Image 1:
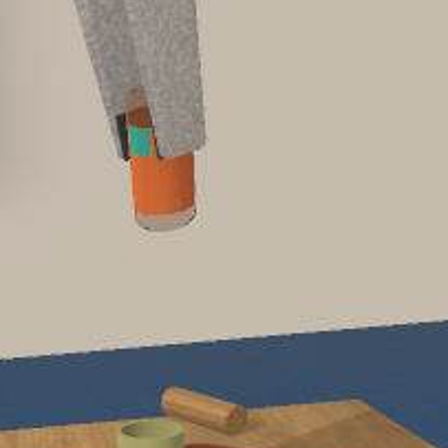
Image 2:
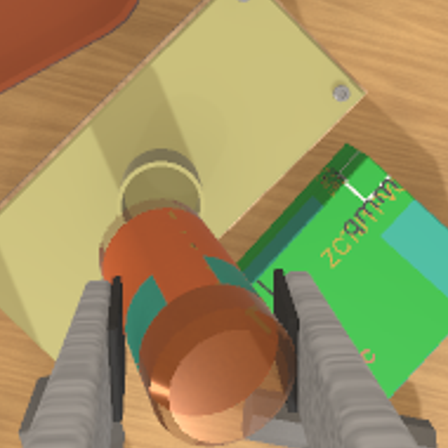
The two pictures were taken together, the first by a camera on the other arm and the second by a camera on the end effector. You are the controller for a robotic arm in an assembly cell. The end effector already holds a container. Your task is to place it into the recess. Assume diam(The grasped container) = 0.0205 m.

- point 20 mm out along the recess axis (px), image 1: (149, 375)
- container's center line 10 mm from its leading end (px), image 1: (163, 193)
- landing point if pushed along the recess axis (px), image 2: (155, 176)
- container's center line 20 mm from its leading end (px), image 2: (181, 300)

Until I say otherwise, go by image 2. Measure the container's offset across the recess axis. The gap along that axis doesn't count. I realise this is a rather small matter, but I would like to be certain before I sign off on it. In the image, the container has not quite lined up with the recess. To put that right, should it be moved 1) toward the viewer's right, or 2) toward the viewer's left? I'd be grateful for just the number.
1

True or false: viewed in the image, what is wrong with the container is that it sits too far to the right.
False
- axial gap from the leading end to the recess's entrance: 72.2 mm

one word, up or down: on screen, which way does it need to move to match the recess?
down
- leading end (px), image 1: (165, 222)

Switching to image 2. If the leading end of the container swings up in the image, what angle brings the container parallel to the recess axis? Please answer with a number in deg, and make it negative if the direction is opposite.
-10

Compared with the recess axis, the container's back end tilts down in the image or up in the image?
down
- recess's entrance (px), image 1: (150, 429)
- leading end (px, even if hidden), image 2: (152, 247)
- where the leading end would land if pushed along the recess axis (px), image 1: (168, 424)

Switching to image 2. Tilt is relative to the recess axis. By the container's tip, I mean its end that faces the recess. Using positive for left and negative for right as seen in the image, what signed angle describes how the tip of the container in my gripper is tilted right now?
14°
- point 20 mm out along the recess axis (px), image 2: (160, 222)
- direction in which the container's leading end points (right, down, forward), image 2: [-0.27, -0.23, 0.93]
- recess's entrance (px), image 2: (160, 205)

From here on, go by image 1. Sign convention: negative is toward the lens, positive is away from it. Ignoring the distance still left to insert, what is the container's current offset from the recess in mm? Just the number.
4.8
